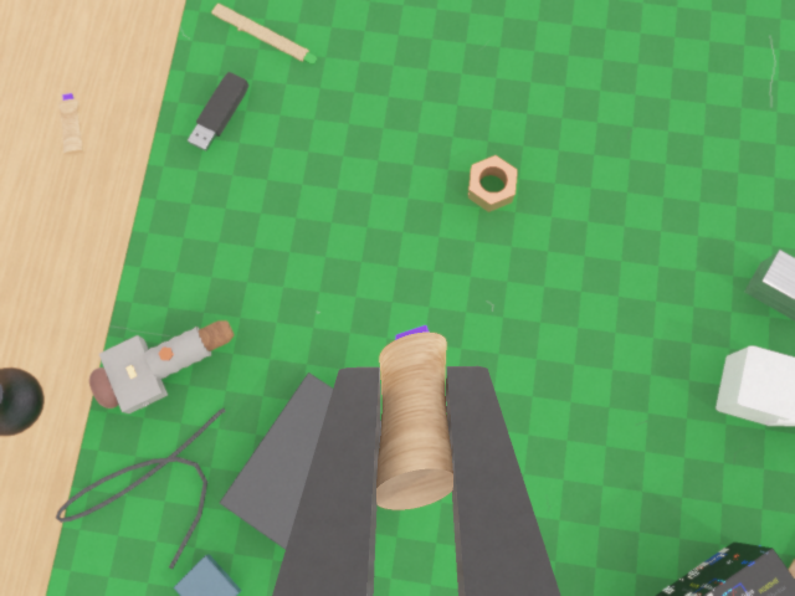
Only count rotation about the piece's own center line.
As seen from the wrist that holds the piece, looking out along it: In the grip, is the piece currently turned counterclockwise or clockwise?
counterclockwise

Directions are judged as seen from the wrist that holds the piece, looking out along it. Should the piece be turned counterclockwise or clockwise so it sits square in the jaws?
clockwise

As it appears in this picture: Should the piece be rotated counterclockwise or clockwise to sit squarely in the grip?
clockwise

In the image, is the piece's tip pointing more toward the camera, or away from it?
away
